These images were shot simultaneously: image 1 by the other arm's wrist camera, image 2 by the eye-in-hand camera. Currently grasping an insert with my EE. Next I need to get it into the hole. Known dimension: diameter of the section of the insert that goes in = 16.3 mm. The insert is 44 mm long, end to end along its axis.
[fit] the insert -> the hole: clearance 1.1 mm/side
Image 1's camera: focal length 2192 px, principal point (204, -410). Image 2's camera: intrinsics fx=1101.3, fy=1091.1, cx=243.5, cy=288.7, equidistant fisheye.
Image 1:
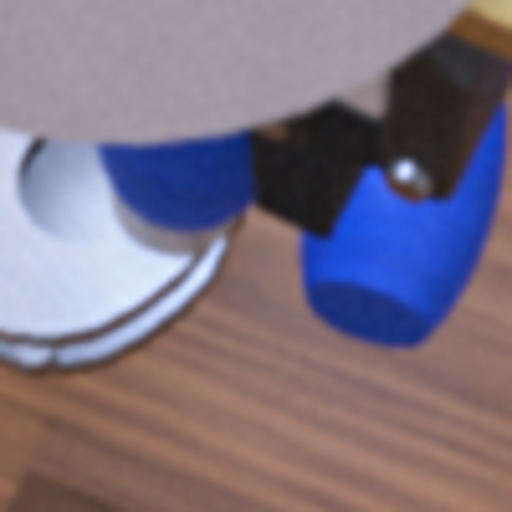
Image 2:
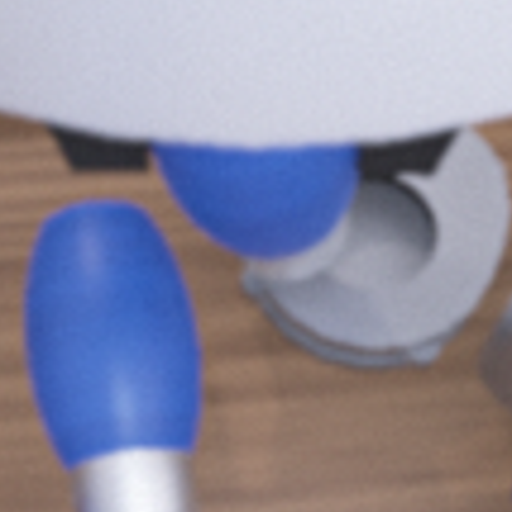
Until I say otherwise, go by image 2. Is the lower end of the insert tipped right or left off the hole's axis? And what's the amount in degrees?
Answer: 9.8° right

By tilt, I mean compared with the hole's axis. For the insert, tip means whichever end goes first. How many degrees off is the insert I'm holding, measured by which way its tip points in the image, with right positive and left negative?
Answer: 9.8°

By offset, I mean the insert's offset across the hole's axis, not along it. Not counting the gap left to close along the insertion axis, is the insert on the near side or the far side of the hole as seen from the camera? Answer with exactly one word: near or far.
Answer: near

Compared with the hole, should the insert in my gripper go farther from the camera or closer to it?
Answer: It should go farther from the camera.

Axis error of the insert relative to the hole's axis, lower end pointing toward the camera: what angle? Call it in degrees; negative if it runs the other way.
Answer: -2.1

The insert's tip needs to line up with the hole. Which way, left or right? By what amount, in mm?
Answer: 11.5 mm right
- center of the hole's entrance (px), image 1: (90, 176)
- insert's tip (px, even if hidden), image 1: (175, 196)
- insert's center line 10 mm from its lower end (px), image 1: (182, 162)
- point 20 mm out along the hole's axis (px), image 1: (74, 95)
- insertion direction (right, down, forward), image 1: [0.06, 0.68, 0.73]
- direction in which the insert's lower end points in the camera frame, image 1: [-0.10, 0.62, 0.78]
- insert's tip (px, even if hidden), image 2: (288, 227)
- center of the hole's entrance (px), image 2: (372, 228)
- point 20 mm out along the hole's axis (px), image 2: (388, 164)
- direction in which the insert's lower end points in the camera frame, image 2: [0.18, 0.34, 0.92]
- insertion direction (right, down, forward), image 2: [0.00, 0.35, 0.94]
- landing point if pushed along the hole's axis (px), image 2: (287, 236)
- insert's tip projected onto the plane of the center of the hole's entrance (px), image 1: (177, 207)

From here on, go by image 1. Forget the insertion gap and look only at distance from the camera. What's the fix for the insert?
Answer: Move it away from the camera.

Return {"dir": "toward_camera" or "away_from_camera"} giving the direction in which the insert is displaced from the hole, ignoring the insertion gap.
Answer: {"dir": "toward_camera"}
